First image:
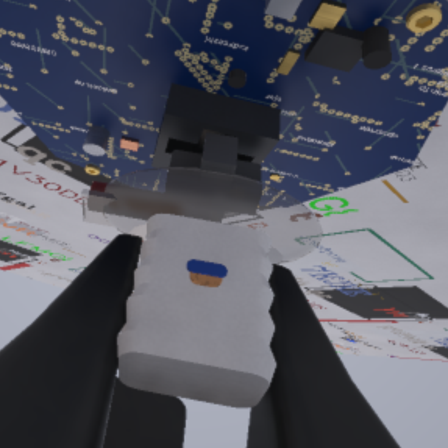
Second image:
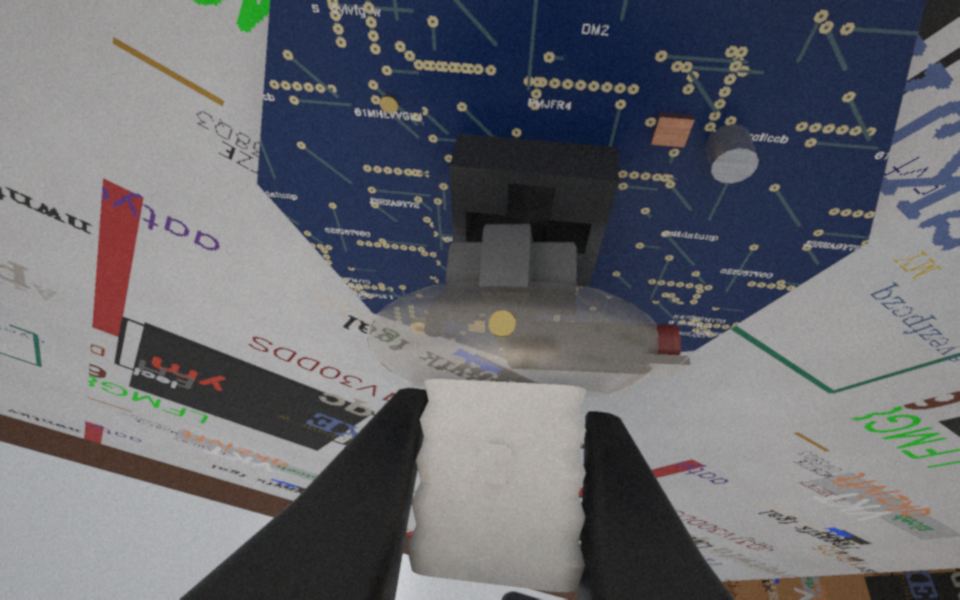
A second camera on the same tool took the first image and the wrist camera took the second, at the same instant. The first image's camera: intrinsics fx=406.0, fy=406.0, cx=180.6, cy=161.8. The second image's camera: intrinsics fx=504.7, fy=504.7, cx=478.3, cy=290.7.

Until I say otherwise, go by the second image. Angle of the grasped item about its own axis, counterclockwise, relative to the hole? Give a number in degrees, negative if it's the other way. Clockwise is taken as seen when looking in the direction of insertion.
8

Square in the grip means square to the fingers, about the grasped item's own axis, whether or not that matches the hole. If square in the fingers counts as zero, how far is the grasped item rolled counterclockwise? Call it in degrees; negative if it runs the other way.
7

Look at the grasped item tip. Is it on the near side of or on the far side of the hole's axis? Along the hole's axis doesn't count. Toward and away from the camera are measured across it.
Far side

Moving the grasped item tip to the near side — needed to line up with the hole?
Yes

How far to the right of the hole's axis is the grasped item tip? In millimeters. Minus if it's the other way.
-2.1

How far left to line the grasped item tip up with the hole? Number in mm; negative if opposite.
-2.1

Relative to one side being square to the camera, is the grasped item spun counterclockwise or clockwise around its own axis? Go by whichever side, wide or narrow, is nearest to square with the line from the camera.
Counterclockwise

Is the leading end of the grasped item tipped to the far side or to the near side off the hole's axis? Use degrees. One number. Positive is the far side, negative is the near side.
-19

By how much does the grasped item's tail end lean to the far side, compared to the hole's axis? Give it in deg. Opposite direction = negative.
19

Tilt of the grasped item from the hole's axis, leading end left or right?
Left
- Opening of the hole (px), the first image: (208, 154)
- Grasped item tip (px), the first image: (215, 167)
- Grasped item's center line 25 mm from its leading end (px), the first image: (207, 234)
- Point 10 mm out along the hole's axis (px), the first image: (204, 184)
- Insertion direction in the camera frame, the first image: [0.15, -0.87, 0.48]
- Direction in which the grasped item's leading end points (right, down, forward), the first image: [0.14, -0.65, 0.74]
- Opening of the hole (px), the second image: (526, 233)
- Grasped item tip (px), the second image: (513, 250)
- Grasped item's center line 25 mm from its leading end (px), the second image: (507, 370)
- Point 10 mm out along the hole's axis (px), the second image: (522, 269)
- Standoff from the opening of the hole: 4.3 mm
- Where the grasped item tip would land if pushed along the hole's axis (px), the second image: (515, 236)
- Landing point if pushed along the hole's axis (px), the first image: (216, 154)
